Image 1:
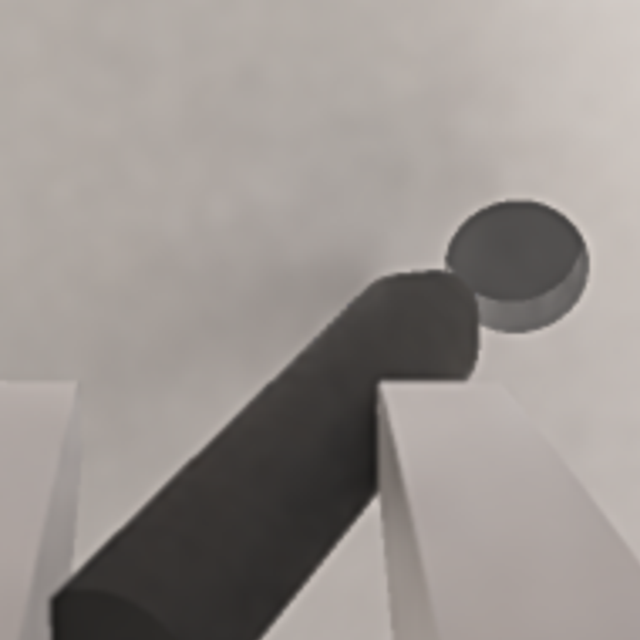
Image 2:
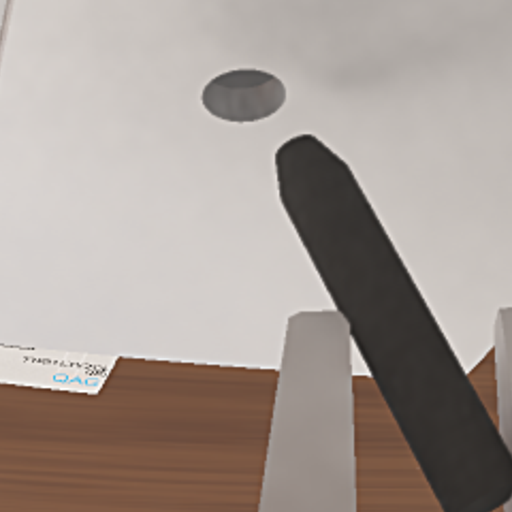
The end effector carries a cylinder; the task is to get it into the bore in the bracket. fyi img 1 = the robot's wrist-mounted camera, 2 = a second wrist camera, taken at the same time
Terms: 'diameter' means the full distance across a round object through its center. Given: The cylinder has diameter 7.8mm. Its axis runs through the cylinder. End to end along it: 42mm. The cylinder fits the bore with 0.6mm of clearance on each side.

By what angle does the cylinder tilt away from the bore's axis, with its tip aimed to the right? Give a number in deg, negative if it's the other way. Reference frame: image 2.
-20

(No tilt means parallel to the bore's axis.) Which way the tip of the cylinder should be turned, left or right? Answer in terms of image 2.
It should be turned to the right.

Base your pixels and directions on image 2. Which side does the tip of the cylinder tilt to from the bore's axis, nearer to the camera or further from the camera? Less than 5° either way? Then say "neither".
neither

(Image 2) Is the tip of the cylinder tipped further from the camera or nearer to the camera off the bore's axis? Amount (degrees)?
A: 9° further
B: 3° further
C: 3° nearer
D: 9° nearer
C
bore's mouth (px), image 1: [517, 267]
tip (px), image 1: [439, 308]
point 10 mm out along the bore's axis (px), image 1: [527, 337]
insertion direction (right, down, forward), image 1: [0.04, -0.41, 0.91]
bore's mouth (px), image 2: [244, 96]
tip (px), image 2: [296, 149]
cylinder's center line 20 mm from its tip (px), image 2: [382, 307]
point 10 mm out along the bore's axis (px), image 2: [249, 172]
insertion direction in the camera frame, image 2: [-0.06, -0.78, 0.62]
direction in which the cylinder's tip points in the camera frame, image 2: [-0.40, -0.73, 0.55]
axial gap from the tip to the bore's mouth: 7.2 mm
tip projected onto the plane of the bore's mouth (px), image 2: [290, 95]
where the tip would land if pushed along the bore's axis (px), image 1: [436, 259]

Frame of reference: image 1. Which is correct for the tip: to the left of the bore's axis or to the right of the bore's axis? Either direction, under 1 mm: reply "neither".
left

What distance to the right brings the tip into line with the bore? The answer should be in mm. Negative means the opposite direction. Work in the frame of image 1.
4.9

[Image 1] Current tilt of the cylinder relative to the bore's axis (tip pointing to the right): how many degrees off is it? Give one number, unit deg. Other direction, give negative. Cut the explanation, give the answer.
19
